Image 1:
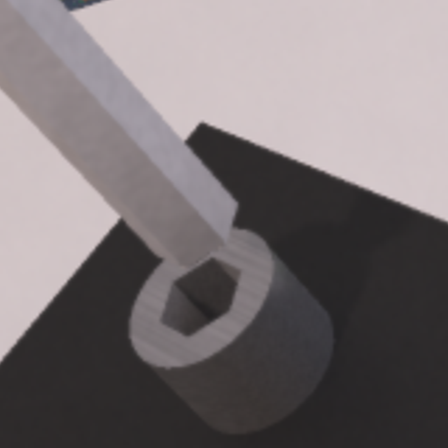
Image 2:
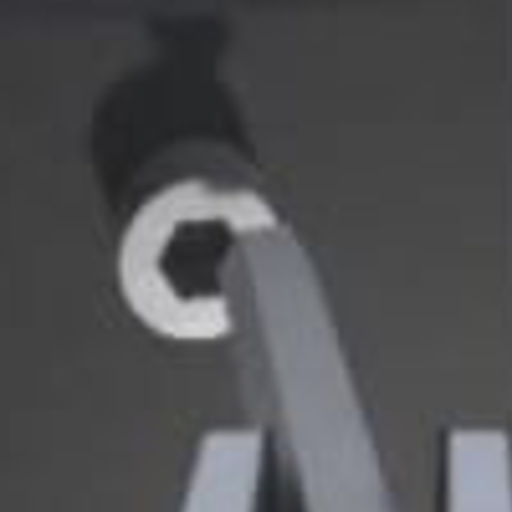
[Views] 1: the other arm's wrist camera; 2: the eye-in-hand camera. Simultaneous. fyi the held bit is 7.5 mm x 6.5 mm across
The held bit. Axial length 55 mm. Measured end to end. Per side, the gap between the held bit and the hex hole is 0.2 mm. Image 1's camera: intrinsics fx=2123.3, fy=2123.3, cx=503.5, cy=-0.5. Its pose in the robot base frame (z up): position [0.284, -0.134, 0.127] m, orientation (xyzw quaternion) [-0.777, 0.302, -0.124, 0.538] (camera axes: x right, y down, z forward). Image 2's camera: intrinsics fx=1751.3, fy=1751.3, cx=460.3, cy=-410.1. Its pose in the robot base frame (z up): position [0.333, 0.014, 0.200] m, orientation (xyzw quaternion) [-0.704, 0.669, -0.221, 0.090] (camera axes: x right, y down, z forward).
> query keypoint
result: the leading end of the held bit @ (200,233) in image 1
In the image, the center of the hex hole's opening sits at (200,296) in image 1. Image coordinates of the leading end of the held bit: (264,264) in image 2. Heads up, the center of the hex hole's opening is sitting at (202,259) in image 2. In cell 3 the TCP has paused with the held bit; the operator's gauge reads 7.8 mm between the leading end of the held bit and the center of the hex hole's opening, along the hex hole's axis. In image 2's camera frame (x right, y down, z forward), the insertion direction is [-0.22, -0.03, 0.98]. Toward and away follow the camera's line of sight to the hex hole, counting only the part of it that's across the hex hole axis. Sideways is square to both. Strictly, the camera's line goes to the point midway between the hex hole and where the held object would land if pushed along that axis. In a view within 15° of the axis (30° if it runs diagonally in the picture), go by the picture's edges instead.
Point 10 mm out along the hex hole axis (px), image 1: (133,224)
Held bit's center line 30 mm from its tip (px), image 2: (314,456)
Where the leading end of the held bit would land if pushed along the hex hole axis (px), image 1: (251,289)
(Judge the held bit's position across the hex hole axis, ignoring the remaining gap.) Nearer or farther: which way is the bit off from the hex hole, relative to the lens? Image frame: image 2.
Nearer
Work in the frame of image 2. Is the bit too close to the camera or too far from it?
Too close
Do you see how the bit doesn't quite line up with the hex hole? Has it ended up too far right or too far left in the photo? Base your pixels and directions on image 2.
It's ended up too far right.
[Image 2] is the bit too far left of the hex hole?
no
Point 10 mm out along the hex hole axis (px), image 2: (211,310)
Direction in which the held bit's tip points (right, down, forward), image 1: [0.44, 0.65, 0.62]
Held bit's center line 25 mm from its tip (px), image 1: (12,26)
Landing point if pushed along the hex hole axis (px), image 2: (254,226)
